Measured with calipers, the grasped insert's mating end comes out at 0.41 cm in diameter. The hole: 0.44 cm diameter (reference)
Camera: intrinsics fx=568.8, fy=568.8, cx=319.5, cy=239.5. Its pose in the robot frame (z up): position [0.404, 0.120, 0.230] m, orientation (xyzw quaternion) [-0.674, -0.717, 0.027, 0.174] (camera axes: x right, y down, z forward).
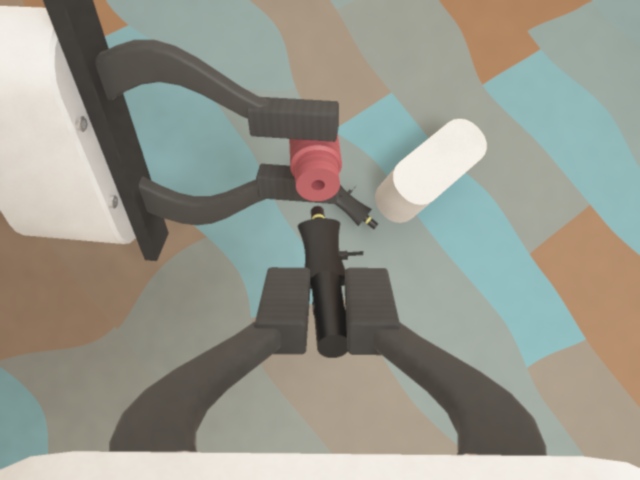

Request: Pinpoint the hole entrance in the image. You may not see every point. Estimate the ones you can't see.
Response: x=318, y=185
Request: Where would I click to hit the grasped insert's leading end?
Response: x=317, y=211
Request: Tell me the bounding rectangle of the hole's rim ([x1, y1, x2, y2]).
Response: [311, 180, 324, 190]
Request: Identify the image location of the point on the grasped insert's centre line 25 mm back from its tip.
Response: x=323, y=263
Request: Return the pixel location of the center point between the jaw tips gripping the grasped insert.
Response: x=327, y=281
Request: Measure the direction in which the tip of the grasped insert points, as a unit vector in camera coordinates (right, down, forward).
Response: [-0.07, -0.60, 0.80]
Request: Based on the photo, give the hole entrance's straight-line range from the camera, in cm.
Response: 18.3 cm
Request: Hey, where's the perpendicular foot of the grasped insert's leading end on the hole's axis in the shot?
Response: x=320, y=214
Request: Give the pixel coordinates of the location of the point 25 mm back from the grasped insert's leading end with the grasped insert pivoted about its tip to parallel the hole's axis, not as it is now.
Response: x=322, y=276
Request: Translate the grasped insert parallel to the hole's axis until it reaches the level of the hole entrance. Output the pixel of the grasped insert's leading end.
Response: x=314, y=181
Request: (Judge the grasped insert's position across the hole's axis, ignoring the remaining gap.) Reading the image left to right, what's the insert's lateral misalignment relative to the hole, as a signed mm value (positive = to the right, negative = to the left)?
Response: -1.0 mm
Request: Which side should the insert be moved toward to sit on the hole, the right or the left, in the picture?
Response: right
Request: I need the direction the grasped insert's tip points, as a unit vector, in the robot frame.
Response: [-0.80, 0.03, -0.60]
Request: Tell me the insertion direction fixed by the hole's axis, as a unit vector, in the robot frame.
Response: [-0.90, 0.00, -0.44]
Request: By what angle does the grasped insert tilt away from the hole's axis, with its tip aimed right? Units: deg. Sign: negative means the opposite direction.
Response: -1
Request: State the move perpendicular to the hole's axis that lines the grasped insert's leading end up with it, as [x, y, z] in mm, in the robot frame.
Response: [0.6, 1.4, -1.3]
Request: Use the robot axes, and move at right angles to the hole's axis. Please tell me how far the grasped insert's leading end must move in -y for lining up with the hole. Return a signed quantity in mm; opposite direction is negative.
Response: -1.4
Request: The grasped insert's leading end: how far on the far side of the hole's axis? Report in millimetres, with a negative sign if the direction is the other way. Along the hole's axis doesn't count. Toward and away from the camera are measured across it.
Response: -1.8
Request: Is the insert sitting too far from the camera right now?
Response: No
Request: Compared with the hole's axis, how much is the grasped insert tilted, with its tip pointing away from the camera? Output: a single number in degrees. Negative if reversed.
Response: 11
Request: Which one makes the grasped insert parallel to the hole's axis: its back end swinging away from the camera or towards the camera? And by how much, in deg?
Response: 11° away
